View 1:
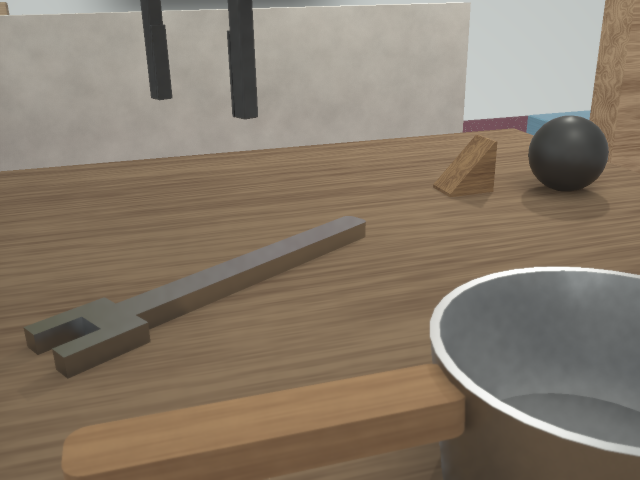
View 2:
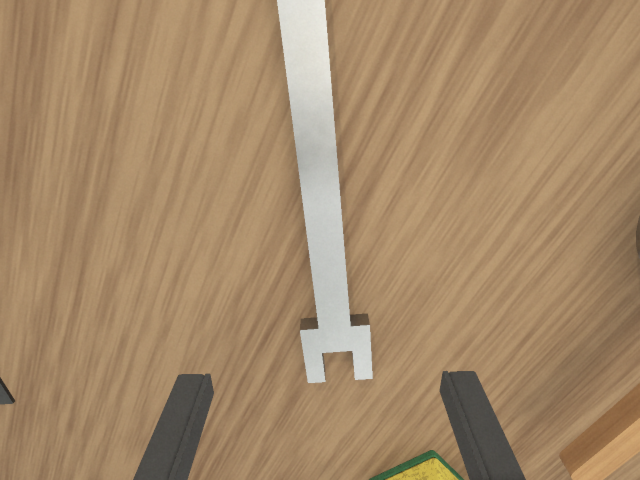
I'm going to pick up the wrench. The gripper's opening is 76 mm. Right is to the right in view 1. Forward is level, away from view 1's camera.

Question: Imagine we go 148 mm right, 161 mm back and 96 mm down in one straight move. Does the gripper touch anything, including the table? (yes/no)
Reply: yes
